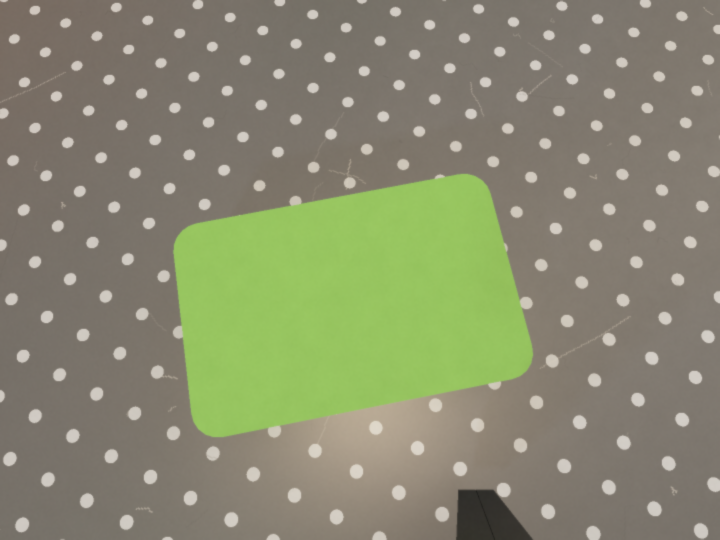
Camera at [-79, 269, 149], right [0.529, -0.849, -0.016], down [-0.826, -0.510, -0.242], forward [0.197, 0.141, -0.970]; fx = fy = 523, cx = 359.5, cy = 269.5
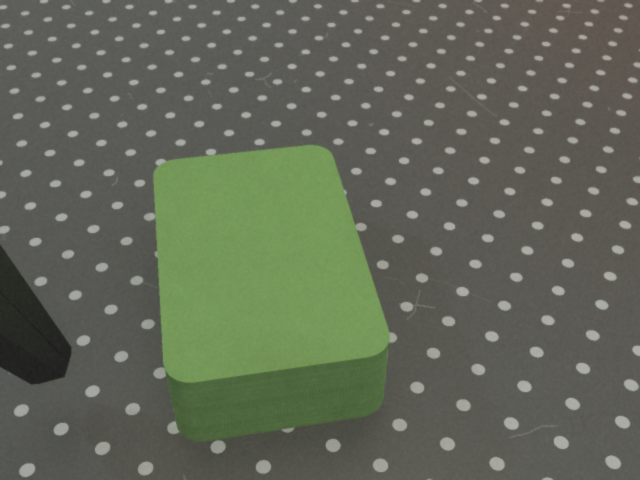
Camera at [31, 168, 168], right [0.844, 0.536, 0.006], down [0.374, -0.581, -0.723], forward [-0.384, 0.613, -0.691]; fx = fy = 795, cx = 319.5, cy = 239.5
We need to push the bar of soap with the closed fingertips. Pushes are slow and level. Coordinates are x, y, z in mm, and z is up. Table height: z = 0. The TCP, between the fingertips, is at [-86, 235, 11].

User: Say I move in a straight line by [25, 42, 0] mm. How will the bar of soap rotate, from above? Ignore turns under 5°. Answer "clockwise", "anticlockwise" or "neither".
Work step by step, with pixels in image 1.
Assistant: The push goes from [474, 503] to [380, 324].
In image 1, it goes mostly up.
The center of mass is at [349, 306].
The push's line passes right of the center of mass.
Pushing up, right of the center of mass, turns it counterclockwise.
Answer: anticlockwise

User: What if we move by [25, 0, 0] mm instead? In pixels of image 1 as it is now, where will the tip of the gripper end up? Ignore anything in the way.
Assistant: [521, 414]
